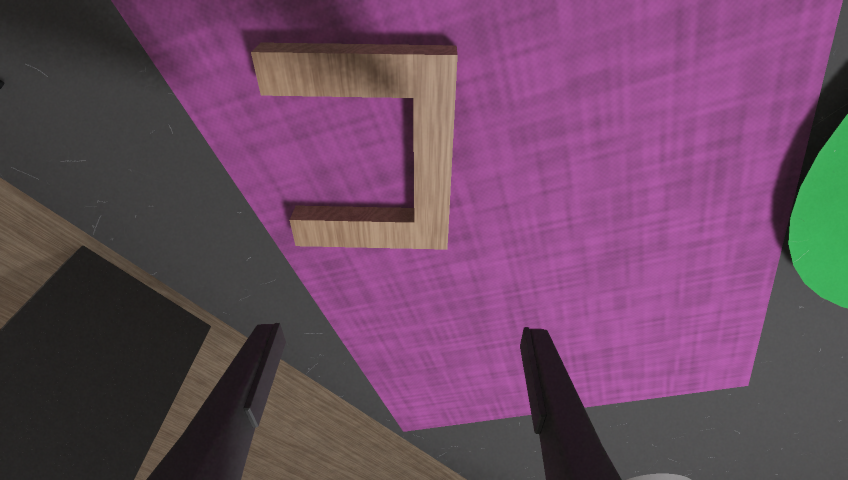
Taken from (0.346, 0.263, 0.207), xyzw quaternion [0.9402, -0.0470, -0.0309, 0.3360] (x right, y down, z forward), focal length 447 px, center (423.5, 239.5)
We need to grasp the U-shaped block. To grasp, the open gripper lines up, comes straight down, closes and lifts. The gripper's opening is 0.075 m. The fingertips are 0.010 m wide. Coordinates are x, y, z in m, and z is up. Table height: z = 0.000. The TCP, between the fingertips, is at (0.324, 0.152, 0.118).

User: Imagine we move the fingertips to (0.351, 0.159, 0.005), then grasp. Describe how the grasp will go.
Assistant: It's held firmly, and lifts cleanly.
